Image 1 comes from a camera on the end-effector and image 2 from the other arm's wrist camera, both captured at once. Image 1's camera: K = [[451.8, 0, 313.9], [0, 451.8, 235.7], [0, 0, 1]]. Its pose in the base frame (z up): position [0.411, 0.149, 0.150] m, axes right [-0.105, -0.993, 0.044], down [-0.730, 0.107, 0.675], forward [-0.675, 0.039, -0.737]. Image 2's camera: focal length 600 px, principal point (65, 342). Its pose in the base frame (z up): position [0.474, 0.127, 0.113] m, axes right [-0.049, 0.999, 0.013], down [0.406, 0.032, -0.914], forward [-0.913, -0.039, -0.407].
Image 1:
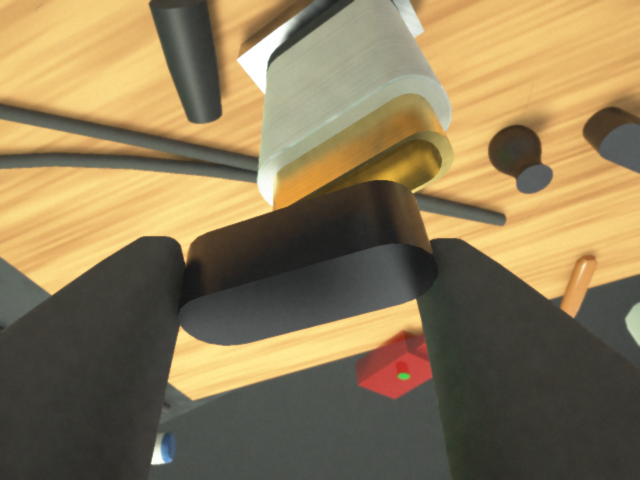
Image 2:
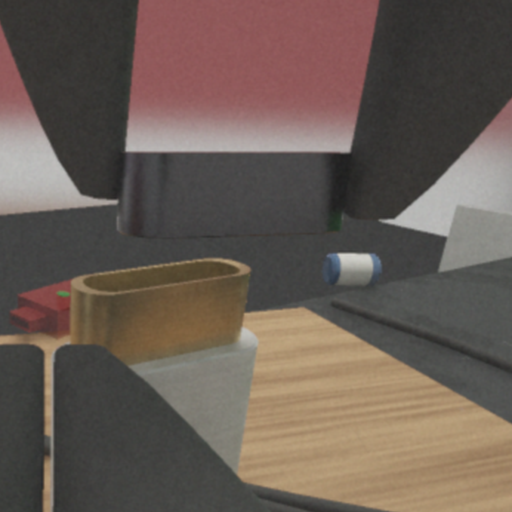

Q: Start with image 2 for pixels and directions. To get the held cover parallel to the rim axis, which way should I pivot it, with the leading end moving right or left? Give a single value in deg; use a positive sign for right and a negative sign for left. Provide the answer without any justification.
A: -2
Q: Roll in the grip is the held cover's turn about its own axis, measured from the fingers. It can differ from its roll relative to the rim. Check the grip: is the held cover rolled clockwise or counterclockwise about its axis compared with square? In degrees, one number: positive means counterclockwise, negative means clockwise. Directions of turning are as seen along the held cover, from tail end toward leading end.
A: 22
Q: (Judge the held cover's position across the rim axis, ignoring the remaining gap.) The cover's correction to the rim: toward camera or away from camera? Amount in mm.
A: Toward camera, 3 mm.
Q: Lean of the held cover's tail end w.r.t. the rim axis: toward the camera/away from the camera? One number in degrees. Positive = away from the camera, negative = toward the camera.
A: 5
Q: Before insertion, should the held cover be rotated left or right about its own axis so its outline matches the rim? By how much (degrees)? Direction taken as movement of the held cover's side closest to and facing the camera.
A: Right, 14°
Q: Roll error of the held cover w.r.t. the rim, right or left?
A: Left
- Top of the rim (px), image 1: (357, 195)
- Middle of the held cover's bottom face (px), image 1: (299, 236)
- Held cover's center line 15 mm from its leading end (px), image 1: (304, 300)
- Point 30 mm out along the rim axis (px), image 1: (379, 310)
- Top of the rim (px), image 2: (164, 275)
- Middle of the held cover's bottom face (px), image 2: (229, 230)
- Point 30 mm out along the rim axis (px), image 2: (177, 121)
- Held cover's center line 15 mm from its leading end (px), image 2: (236, 152)
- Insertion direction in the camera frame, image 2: [-0.01, 0.91, 0.41]
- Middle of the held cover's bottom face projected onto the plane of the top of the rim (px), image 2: (223, 275)
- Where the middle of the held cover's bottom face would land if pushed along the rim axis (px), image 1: (298, 206)
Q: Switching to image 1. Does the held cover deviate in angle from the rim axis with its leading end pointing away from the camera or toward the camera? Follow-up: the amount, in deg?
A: Toward, 6°
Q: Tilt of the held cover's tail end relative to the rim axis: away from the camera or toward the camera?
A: Away
